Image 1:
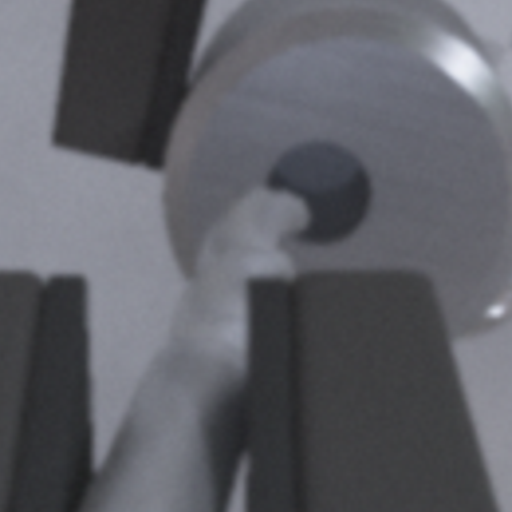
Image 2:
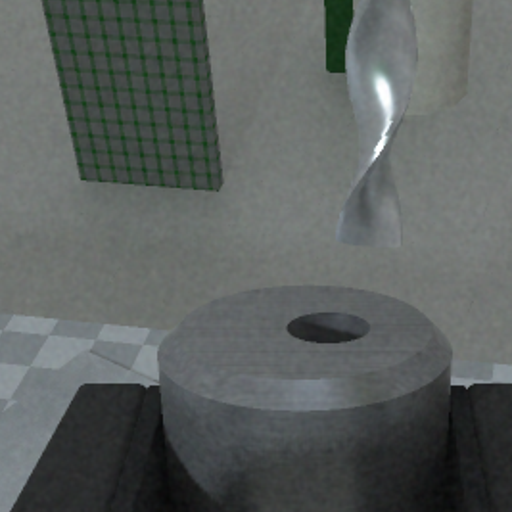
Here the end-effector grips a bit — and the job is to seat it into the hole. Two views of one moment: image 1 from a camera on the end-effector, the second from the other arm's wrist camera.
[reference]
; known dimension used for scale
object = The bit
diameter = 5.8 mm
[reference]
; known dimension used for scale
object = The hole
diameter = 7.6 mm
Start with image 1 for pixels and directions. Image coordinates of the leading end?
(266, 209)
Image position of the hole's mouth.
(318, 194)
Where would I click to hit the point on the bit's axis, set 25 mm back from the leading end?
(231, 306)
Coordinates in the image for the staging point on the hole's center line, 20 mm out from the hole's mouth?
(318, 261)
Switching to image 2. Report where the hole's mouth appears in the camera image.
(328, 327)
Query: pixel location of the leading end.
(368, 242)
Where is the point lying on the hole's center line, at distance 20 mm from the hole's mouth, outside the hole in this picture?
(327, 95)
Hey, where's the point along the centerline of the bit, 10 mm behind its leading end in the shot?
(377, 123)
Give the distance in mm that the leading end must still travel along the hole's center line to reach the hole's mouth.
7.8 mm
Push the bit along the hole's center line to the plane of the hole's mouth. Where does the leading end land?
(367, 326)
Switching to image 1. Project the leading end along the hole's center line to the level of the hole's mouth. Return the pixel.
(269, 185)
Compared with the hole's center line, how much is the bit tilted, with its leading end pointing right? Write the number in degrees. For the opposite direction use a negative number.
3
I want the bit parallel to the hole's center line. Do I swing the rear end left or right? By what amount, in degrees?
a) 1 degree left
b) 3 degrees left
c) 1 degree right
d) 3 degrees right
d
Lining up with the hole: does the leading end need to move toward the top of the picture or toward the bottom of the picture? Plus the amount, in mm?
0.6 mm down
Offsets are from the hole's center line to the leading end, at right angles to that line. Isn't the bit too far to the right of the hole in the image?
No
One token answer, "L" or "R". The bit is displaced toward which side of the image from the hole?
L
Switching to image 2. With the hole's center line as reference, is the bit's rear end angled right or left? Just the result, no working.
right
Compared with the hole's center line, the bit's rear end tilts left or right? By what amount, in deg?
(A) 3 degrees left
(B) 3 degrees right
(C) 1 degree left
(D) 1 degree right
B
